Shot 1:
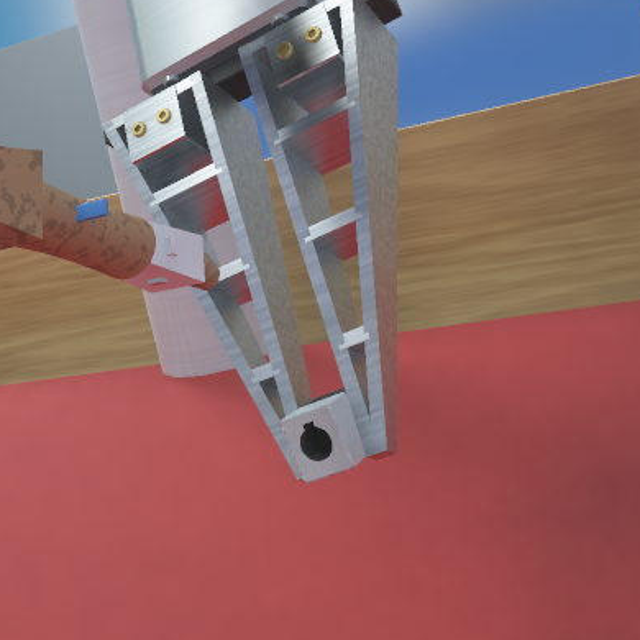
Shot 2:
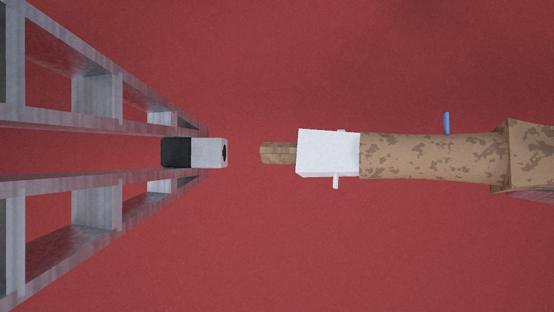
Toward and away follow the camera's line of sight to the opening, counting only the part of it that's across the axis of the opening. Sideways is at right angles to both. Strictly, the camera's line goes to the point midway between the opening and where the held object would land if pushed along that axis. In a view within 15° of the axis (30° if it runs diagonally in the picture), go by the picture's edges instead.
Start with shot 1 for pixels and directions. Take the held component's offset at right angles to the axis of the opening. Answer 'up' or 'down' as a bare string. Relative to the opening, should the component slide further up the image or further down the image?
down
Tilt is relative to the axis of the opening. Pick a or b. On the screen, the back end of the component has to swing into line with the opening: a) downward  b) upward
a
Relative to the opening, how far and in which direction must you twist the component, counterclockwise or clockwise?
Twist it 12° counterclockwise.
